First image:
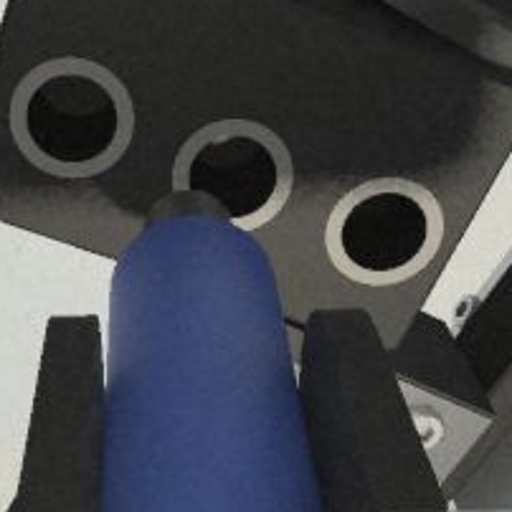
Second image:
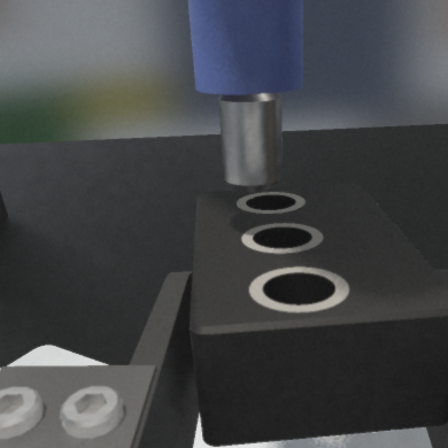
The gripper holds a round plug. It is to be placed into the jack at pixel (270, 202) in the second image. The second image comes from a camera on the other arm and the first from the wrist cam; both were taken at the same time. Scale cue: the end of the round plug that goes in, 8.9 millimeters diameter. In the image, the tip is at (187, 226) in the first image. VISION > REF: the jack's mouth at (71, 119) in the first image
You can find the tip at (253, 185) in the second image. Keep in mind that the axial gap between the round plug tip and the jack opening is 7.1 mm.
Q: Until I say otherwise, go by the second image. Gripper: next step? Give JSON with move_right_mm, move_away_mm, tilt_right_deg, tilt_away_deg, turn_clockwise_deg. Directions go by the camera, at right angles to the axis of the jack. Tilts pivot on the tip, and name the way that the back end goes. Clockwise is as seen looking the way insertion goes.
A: {"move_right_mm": 2.7, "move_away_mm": 14.0, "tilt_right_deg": 0, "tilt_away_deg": 0, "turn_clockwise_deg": 0}
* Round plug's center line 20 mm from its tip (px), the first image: (195, 325)
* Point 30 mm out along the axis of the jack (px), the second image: (265, 14)
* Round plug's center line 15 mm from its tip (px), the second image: (249, 79)
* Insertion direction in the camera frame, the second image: [0.02, 0.87, 0.48]
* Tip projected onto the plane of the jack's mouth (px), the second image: (255, 230)
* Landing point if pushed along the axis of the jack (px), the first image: (184, 197)
